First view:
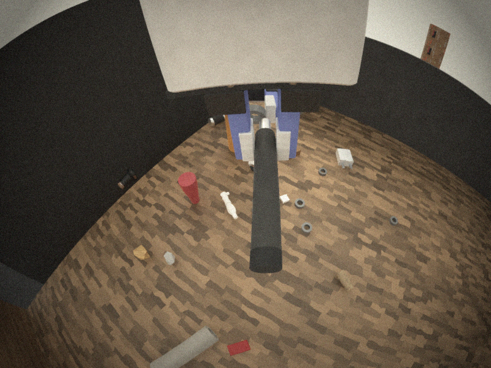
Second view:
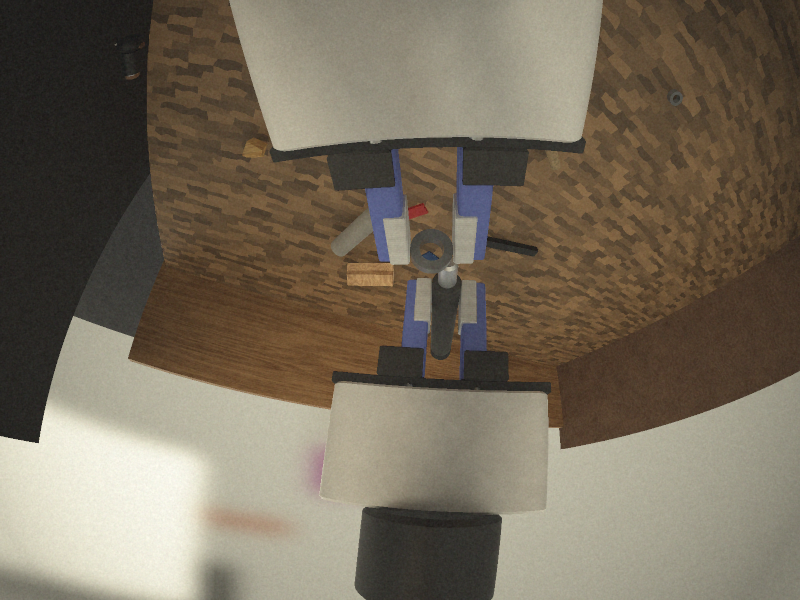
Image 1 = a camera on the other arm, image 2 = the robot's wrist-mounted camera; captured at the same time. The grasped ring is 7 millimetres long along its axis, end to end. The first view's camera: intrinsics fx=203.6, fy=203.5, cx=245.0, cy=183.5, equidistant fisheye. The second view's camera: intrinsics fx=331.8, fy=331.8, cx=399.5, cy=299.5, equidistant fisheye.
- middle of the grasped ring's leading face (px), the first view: x=254, y=117
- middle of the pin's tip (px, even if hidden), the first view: x=264, y=122
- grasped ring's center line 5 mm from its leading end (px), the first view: x=254, y=113
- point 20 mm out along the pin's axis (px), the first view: x=264, y=110
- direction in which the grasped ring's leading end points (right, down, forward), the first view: [-0.10, 0.94, -0.32]
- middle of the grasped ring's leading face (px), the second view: x=430, y=253
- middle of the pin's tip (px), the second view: x=448, y=261
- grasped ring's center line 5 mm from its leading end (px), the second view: x=431, y=250
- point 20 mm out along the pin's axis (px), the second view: x=450, y=235
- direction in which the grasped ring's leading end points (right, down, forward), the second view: [0.02, 0.19, 0.98]
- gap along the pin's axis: 6 mm
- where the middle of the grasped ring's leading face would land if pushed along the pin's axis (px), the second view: x=430, y=261
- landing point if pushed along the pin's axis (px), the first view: x=254, y=121
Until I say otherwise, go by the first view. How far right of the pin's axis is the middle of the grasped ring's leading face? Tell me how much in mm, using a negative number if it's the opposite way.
-9
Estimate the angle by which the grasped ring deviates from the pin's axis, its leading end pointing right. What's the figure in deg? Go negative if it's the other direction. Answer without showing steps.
-3.6
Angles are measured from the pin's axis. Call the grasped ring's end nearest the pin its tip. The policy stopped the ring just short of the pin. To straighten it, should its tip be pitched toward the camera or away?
Its tip should be pitched toward the camera.
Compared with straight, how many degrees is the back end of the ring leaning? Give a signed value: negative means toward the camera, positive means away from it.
-18.9°
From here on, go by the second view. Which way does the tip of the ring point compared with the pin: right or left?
Left
